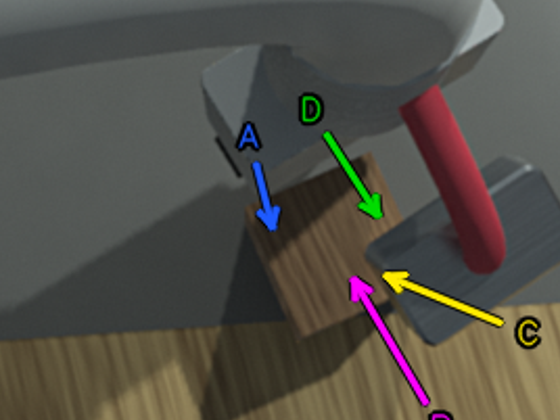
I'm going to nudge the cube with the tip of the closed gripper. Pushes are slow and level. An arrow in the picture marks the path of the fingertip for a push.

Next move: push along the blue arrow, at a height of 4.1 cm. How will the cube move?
It slides, and turns counterclockwise by about 15° (seen from above).
